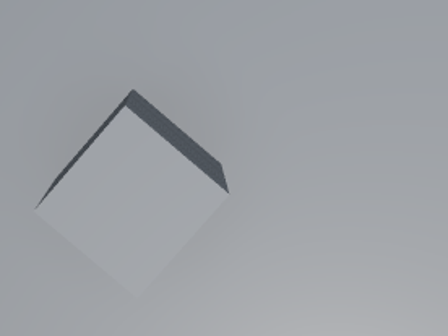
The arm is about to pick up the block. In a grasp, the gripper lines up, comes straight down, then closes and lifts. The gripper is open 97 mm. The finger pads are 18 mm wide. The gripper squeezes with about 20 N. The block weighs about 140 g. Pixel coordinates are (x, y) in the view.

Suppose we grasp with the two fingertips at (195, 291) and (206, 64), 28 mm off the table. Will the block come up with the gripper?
No.
